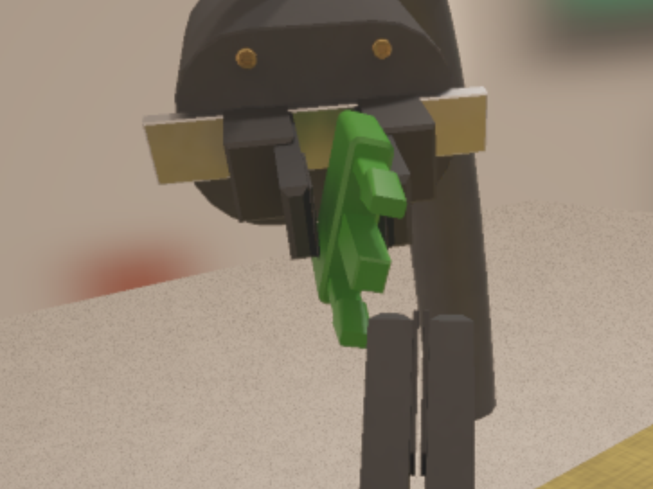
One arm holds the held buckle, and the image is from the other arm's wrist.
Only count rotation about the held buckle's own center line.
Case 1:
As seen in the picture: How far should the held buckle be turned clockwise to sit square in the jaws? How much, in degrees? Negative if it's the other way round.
-17
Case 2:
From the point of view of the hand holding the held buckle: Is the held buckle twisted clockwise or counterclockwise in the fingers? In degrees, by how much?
Counterclockwise, 17°
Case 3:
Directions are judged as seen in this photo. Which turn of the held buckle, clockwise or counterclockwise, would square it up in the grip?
Counterclockwise
